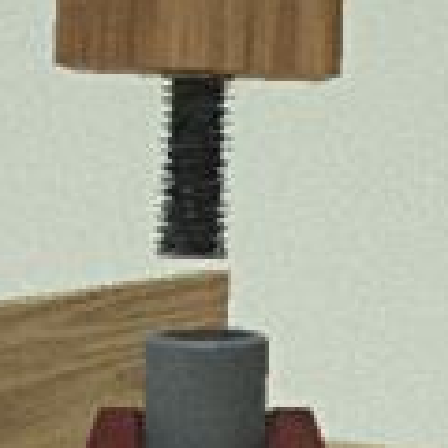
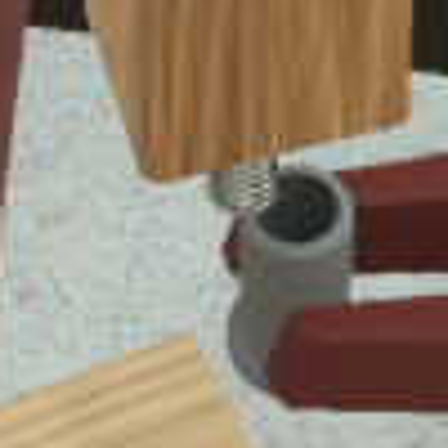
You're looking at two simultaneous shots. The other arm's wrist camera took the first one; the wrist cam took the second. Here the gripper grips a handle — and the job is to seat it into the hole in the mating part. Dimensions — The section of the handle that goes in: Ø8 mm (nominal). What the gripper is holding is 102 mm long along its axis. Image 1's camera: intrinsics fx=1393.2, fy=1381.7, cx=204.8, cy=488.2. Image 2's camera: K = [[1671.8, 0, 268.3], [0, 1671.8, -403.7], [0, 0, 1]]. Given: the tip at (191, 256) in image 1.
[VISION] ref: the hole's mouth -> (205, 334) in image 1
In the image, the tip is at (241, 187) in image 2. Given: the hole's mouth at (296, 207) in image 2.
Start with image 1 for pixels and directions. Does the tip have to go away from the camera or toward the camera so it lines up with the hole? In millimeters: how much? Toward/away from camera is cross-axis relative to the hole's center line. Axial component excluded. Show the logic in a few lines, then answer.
Image 1: tip at (191, 256), hole at (205, 334)
Image 2: tip at (241, 187), hole at (296, 207)
Let g be the gap along the axis, d the offset away from image 1's camera, and s the offset to the right in image 1
s ≈ -1.4 mm
In image 1 it looks 8.1 mm out along the axis: 0.99 g + 0.13 d = 8.1
In image 2 it looks -5.8 mm across the axis (right is positive): -0.94 d - 0.35 s = -5.8
Solving: g = 7.3 mm, d = 6.7 mm
Answer: Toward, 6.7 mm
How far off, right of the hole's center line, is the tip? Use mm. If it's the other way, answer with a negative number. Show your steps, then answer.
Tip at (191, 256), hole at (205, 334)
Gap along the axis ≈ 7.3 mm
Pushed straight in, it lands at (191, 326)
Its miss has a component of 14.0 px left
Scale that way ≈ 9.77 px/mm
Offset = 14.0 / 9.77 = 1.4 mm
Answer: -1.4
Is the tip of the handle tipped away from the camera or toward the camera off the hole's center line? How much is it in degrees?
Away, 1°
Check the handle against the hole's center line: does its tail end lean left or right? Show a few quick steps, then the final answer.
Tip at (191, 256)
20 mm back along its center line: (199, 55)
If it were straight, that would be at (190, 55)
The difference has a component of 8.4 px right
At about 10.01 px/mm, that's 8.4 / 10.01 = 0.8 mm
Its tail end leans asin(0.8 / 20) = 2° that way, so its tip points left
Answer: Right
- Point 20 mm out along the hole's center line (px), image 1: (205, 129)
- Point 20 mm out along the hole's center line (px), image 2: (298, 76)
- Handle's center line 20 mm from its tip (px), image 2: (241, 43)
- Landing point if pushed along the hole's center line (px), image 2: (241, 233)
